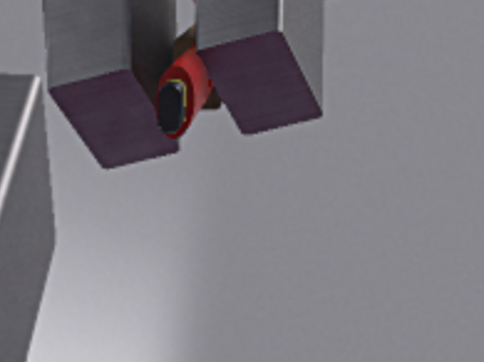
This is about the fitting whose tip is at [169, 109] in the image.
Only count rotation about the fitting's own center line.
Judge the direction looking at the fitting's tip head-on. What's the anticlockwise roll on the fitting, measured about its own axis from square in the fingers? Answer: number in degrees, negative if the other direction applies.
-18
